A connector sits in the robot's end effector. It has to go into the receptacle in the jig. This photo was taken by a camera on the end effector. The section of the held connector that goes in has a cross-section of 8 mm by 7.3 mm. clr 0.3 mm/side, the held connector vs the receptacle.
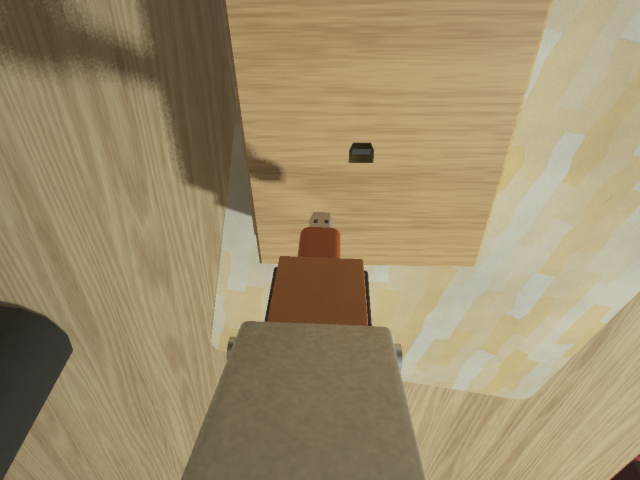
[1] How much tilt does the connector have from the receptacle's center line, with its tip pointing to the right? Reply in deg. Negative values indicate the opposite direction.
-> 0
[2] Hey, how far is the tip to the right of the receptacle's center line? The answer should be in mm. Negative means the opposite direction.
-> -13.7
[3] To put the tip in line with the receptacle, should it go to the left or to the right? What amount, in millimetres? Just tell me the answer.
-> 13.7 mm right
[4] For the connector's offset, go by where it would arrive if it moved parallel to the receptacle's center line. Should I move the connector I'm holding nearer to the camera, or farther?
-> I should move it nearer.
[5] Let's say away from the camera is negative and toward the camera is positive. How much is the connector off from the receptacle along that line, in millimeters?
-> -16.7 mm
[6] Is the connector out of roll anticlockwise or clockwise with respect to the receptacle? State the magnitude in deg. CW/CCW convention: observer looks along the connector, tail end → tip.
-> 2 degrees clockwise
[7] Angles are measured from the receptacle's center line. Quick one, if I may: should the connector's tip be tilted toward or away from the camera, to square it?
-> Toward
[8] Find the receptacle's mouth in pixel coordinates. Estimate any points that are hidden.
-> (361, 152)
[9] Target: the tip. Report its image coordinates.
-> (321, 220)
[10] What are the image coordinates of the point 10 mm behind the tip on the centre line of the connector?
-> (320, 238)
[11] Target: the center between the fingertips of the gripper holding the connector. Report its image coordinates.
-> (319, 302)
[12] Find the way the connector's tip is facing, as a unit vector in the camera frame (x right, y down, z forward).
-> [0.04, -0.61, 0.79]
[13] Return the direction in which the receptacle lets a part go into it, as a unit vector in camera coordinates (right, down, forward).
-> [0.04, -0.65, 0.76]
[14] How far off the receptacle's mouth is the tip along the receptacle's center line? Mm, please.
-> 16.7 mm
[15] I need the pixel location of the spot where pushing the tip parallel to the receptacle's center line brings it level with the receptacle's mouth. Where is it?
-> (323, 192)
